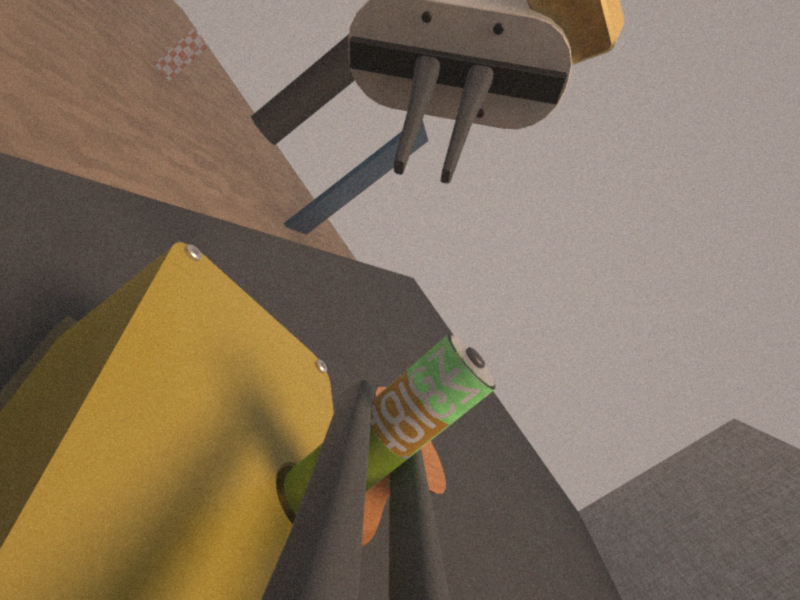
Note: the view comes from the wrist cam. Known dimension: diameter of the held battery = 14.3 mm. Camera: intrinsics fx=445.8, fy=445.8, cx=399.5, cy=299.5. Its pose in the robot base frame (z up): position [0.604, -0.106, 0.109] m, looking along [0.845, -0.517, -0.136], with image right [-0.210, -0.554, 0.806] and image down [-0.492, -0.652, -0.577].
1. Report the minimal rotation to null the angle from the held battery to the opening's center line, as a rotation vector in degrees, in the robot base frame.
[9, 1, 0]
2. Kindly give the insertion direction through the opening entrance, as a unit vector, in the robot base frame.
[0.00, 0.00, -1.00]
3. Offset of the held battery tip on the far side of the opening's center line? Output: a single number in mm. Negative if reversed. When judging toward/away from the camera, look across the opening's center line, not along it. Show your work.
Leading end at (307, 496), opening at (302, 497)
Gap along the axis ≈ 1.1 mm
Pushed straight in, it lands at (304, 499)
Its miss has a component of 0.5 px farther from the camera
Scale that way ≈ 2.4 px/mm
Offset = 0.5 / 2.4 = 0.2 mm
So: 0.2
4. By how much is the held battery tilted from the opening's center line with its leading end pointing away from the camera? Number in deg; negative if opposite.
7
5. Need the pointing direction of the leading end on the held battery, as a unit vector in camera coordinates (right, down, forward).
[-0.72, 0.66, 0.23]
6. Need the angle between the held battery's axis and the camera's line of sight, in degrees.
53°
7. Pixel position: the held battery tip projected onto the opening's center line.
(306, 495)
